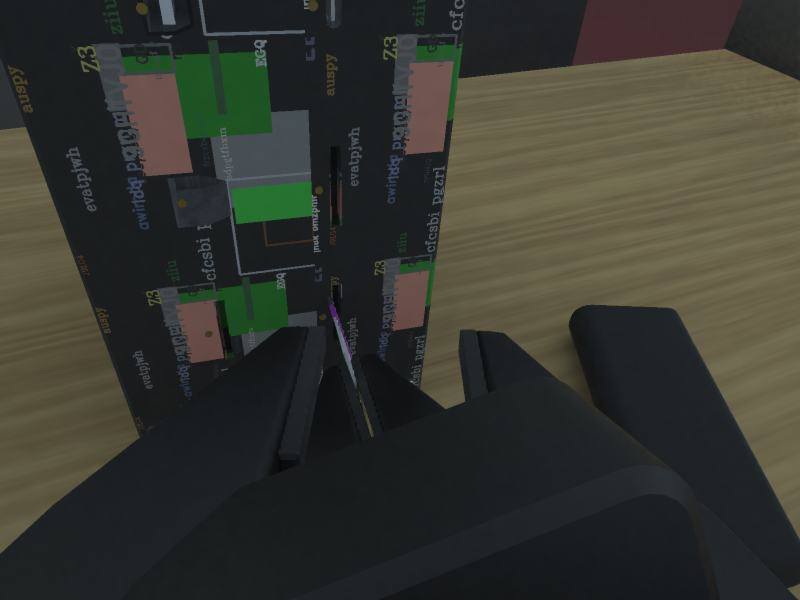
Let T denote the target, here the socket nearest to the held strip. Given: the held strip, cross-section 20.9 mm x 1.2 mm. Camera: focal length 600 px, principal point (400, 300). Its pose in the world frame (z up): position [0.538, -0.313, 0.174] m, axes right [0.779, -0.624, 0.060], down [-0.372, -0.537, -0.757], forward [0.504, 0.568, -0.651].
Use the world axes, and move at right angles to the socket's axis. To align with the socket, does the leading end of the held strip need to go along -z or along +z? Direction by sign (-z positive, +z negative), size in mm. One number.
-1.9
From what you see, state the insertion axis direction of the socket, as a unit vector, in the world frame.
[0.38, 0.93, 0.00]
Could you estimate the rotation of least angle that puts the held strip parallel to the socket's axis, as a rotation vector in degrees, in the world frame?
[6, -3, 3]
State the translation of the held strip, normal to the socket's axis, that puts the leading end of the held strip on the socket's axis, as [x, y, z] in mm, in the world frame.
[0.0, 0.0, 1.9]
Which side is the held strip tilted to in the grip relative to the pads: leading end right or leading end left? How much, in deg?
1° right
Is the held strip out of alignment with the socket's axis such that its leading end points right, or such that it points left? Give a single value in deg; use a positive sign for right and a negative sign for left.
1
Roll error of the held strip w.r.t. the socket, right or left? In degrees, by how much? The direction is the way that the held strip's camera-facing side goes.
14° left
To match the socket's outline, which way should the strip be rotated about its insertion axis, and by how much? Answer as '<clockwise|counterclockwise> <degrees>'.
clockwise 14
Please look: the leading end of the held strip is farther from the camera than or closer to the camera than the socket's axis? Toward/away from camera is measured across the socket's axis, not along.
Farther
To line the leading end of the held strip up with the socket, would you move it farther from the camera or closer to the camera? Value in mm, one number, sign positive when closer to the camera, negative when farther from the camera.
1.9
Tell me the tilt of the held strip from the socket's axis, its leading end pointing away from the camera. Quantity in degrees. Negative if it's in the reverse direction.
7
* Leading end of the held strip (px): (338, 324)
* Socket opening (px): (337, 314)
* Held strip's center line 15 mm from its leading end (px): (347, 356)
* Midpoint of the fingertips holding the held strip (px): (350, 364)
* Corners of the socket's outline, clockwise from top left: (332, 285), (340, 284), (341, 340), (333, 341)
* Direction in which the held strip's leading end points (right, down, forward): [-0.24, -0.55, 0.80]
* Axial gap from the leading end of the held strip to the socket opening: 2.3 mm
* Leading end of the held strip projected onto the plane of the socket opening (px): (337, 319)
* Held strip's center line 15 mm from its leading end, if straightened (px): (350, 361)
